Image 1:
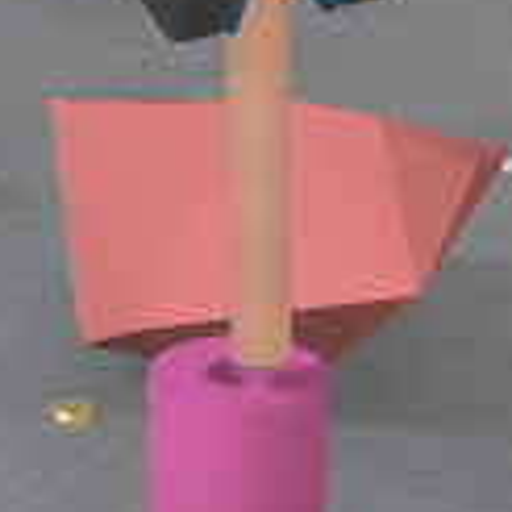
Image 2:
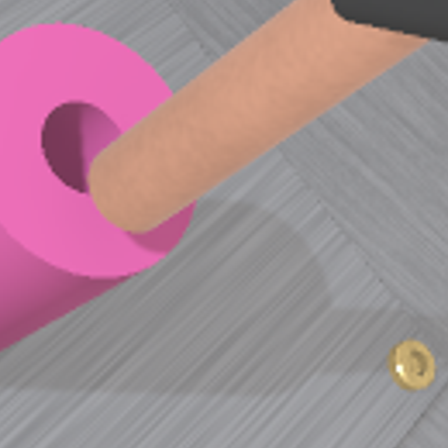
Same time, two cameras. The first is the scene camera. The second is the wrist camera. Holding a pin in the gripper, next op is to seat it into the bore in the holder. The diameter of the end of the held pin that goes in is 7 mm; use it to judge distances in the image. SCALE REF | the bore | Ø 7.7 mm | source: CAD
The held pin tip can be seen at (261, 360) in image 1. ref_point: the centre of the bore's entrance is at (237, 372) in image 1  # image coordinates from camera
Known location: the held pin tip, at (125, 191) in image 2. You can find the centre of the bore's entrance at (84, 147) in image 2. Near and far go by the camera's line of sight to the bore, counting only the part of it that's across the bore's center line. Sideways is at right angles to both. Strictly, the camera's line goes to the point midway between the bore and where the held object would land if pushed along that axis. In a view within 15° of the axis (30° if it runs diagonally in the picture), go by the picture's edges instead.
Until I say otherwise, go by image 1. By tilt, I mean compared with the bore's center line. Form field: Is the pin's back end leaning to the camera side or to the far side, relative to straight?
The back end leans 2° to the far side.
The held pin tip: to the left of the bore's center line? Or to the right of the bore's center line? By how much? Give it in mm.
right, 3 mm
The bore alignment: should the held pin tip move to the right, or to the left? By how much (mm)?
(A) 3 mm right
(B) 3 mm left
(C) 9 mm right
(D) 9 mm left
B
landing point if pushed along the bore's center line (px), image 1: (261, 387)
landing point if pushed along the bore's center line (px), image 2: (103, 205)
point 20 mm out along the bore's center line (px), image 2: (223, 47)
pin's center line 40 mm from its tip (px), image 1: (256, 25)
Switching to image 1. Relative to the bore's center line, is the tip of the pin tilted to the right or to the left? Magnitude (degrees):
right, 1°
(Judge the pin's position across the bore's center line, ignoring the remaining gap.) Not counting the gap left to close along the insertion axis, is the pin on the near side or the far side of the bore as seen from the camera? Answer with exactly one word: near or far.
near
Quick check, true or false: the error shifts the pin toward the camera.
True
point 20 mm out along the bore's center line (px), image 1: (237, 212)
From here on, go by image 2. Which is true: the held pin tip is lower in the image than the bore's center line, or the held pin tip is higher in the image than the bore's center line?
lower
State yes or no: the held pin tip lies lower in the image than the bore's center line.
yes
